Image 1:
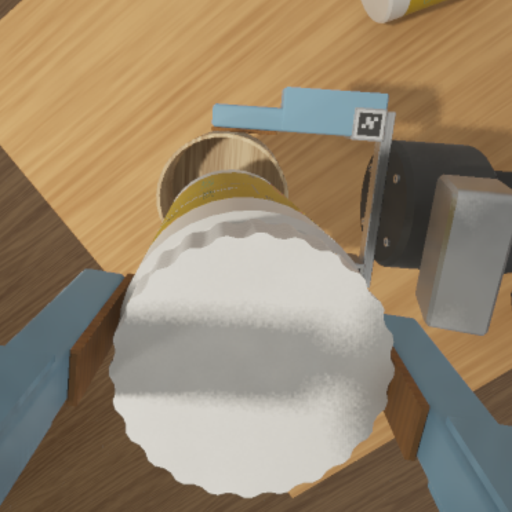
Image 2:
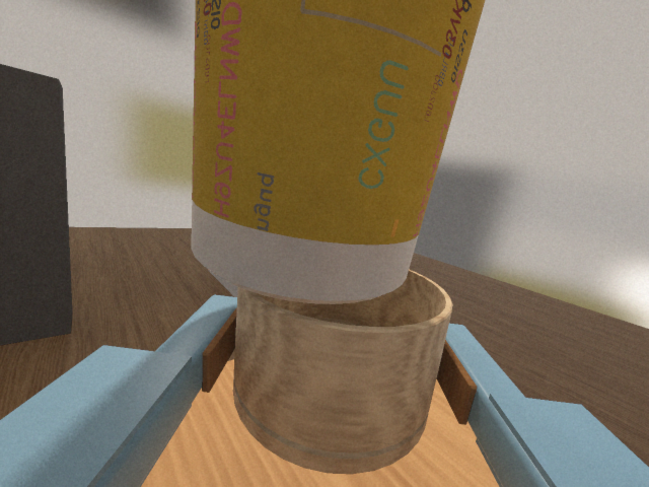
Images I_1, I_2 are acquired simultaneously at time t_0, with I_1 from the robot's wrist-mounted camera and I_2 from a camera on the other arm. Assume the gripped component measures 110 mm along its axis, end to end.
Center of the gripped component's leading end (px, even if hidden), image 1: (229, 232)
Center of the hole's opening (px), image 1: (221, 199)
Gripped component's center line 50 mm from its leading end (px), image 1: (236, 268)
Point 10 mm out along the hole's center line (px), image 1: (220, 204)
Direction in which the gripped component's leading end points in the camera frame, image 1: [-0.05, -0.14, 0.99]
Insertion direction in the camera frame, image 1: [0.05, -0.18, 0.98]
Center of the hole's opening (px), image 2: (344, 277)
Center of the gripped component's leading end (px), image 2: (303, 253)
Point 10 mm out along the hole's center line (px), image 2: (347, 248)
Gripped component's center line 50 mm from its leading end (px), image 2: (330, 74)
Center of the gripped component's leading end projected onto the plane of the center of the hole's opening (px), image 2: (300, 277)
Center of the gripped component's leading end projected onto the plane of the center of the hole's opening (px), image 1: (230, 227)

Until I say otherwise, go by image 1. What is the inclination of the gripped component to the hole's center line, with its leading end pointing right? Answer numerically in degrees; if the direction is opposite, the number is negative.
-5

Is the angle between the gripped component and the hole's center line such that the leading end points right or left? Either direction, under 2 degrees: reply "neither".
Left

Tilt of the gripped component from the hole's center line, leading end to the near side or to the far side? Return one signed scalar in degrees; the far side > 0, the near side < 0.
4

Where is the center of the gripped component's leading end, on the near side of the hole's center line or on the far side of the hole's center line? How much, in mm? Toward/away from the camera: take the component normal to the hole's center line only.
Far side, 13.1 mm

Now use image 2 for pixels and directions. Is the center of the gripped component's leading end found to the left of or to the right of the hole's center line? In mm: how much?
Left, 14.2 mm

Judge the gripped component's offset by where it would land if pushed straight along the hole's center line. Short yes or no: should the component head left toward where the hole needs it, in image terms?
No
